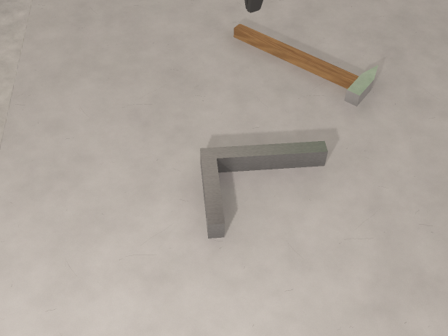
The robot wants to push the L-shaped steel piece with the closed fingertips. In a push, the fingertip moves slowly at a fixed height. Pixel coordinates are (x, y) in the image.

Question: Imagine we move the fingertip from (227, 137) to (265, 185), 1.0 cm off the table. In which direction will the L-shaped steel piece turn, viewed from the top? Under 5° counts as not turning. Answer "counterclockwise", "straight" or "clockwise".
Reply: clockwise
